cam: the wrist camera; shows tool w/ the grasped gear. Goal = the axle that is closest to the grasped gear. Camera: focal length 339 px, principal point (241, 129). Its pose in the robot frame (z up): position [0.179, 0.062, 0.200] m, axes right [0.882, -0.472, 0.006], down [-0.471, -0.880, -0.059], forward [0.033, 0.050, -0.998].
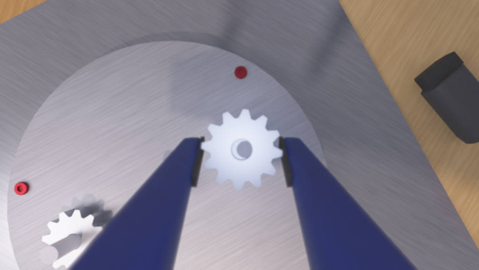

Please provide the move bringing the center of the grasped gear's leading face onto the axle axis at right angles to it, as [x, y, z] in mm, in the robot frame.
[1.3, -0.8, 0.0]
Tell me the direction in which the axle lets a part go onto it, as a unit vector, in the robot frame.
[0.00, 0.00, -1.00]
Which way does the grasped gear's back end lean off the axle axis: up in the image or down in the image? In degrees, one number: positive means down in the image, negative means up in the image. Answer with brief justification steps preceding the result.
Leading end at (241, 149)
10 mm back along its center line: (241, 149)
If it were straight, that would be at (241, 149)
The difference has a component of 0.5 px down in the image
At about 2.72 px/mm, that's 0.5 / 2.72 = 0.2 mm
Its back end leans asin(0.2 / 10) = 1° that way, so its leading end points up in the image
Answer: 1
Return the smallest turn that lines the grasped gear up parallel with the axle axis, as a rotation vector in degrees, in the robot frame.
[-1, 1, 0]
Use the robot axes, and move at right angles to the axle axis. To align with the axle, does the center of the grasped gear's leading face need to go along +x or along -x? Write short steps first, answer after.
Move right ≈ 1.6 mm, along [0.88, -0.47, 0.00]
Move down in the image ≈ 0.1 mm, along [-0.47, -0.88, 0.00]
x: 1.6 × 0.88 + 0.1 × -0.47 = 1.4 mm
Answer: +x
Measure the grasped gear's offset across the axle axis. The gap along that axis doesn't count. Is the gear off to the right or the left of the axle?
It's off to the left.
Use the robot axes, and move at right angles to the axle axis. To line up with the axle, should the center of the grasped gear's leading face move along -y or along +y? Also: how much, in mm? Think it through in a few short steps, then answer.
Move right ≈ 1.6 mm, along [0.88, -0.47, 0.00]
Move down in the image ≈ 0.1 mm, along [-0.47, -0.88, 0.00]
y: 1.6 × -0.47 + 0.1 × -0.88 = -0.8 mm
Answer: -y, 0.8 mm
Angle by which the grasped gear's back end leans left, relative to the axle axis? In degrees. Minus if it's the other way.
0
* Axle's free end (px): (245, 149)
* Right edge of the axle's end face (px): (254, 149)
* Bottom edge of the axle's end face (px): (245, 158)
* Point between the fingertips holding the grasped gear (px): (241, 141)
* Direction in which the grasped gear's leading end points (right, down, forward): [0.00, 0.04, 1.00]
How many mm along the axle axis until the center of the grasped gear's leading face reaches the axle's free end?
Unclear when looking along the axis: about 7 to 22 mm. A side view would settle it.
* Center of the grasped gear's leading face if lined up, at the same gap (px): (245, 149)
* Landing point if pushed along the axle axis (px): (241, 149)
